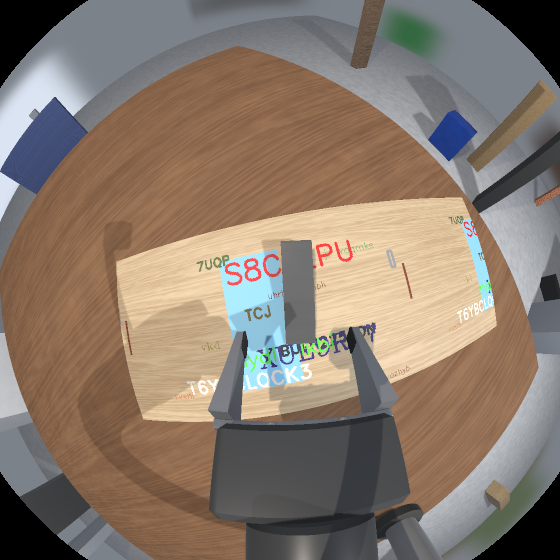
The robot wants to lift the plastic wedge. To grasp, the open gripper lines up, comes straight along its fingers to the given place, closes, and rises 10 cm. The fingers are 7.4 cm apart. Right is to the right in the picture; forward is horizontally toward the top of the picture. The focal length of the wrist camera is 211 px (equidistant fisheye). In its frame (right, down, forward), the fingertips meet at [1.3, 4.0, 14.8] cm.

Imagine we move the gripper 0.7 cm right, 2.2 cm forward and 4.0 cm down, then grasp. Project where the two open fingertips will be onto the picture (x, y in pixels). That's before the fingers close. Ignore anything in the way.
[262, 308] and [341, 305]

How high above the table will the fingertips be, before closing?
2.1 cm

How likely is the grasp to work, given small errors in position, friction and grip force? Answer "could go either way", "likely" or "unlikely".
unlikely

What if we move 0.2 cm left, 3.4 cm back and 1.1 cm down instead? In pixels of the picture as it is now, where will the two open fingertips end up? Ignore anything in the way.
[247, 377] and [340, 373]

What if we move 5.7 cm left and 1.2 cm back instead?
[177, 346] and [270, 350]

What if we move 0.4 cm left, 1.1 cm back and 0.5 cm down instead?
[243, 350] and [341, 347]

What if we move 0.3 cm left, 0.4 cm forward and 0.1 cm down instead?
[243, 330] and [344, 326]
